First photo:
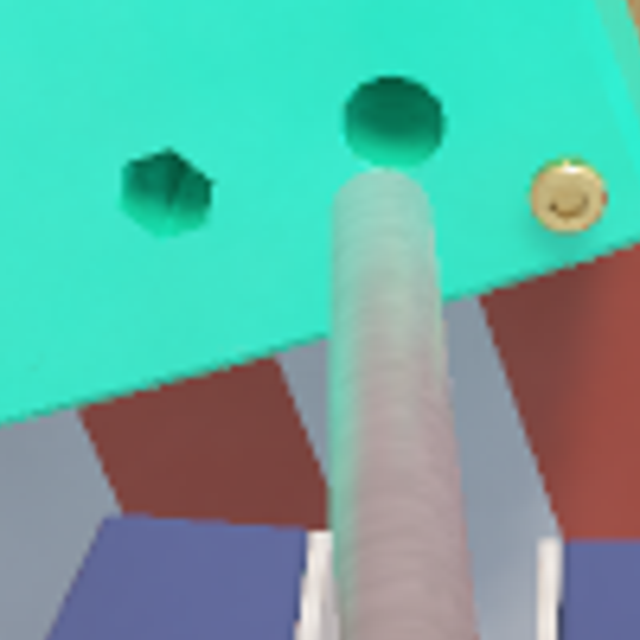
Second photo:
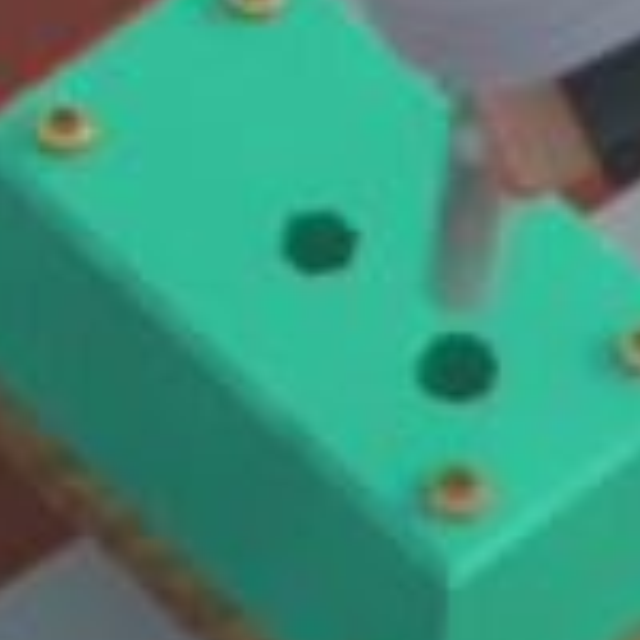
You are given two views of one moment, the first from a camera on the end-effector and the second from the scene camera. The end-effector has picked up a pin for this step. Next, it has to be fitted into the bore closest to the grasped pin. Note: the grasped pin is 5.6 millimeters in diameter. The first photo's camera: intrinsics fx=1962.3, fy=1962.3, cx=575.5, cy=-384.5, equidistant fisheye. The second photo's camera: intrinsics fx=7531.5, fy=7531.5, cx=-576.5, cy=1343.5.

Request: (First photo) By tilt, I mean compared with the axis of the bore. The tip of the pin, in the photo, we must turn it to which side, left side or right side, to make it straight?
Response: right
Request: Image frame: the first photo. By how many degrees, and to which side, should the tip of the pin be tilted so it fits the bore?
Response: 5° to the right
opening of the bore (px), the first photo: (392, 125)
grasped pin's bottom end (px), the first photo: (381, 215)
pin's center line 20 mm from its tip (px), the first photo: (390, 406)
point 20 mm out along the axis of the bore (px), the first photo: (370, 280)
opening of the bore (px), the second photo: (455, 367)
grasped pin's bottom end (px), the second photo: (457, 281)
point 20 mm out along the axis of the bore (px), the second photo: (473, 207)
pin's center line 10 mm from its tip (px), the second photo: (470, 209)
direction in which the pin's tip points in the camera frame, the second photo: [0.03, 0.39, 0.92]
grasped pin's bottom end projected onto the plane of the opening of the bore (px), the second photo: (447, 369)
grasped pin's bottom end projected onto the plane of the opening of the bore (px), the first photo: (392, 134)
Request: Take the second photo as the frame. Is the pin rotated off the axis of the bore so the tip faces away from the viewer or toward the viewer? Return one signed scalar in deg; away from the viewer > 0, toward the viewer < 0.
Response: 4
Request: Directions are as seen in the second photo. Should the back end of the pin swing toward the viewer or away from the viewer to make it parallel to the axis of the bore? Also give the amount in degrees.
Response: 4 degrees away
